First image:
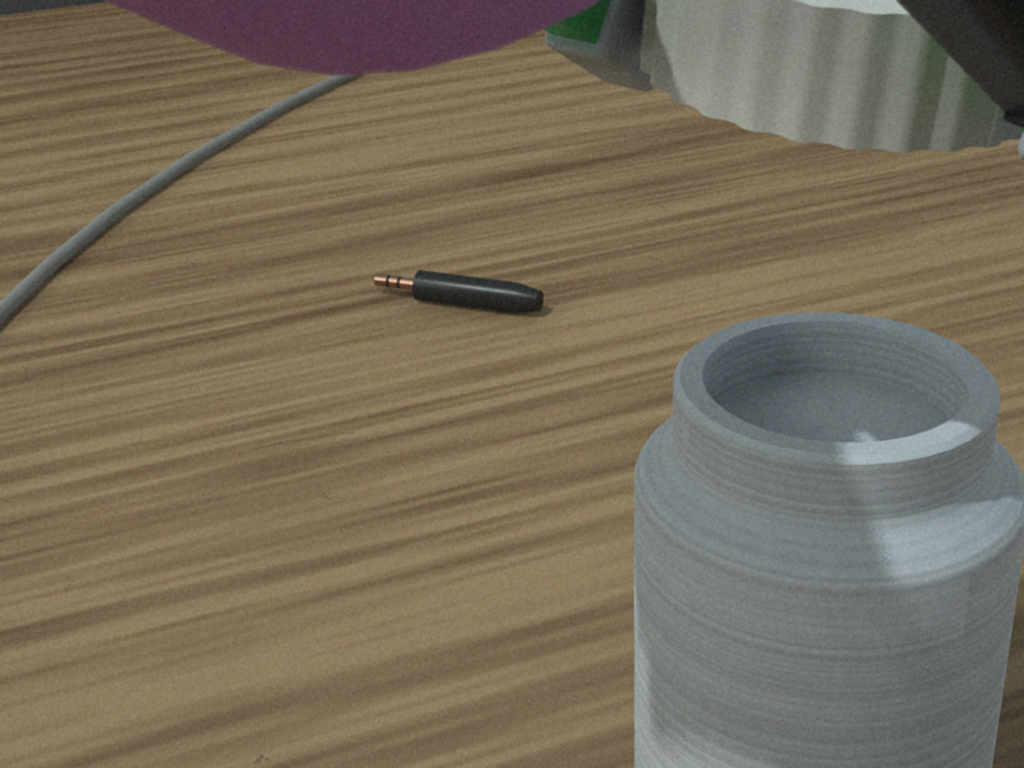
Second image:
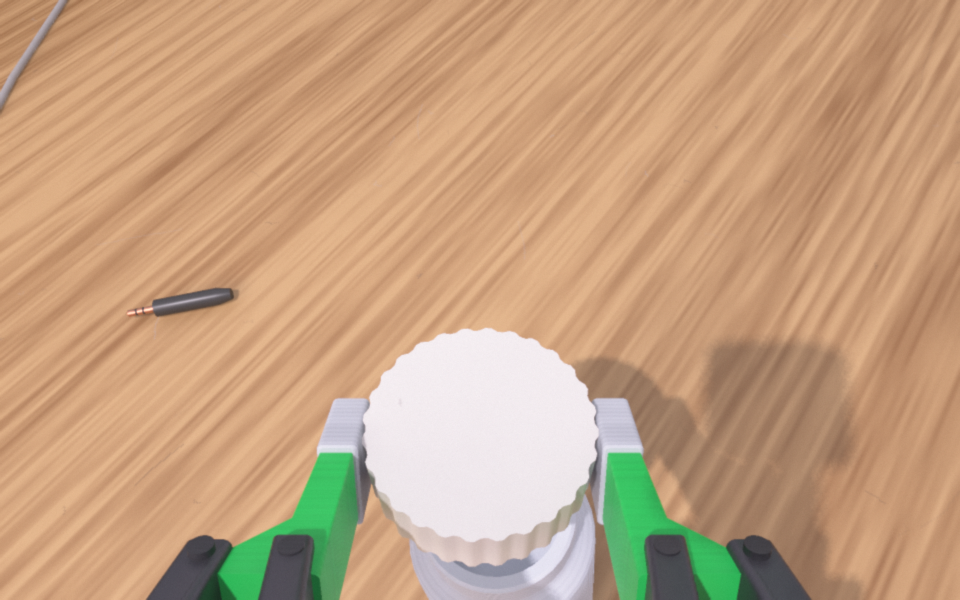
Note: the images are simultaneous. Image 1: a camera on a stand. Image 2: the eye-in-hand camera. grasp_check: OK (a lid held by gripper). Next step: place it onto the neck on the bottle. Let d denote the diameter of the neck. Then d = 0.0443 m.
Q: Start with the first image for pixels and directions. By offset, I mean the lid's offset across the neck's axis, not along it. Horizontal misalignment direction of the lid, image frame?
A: left
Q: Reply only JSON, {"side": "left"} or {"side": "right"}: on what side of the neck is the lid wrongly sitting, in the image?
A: {"side": "left"}
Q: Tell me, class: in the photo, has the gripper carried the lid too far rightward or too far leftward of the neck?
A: It has carried it too far leftward.
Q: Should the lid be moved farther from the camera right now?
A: Yes
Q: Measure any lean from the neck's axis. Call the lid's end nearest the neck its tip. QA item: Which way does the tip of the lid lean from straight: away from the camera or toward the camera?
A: The tip leans 2° away from the camera.
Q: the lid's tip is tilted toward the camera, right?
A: no
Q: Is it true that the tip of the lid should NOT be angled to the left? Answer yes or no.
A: yes
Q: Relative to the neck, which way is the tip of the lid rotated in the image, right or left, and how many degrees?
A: Left, 5 degrees
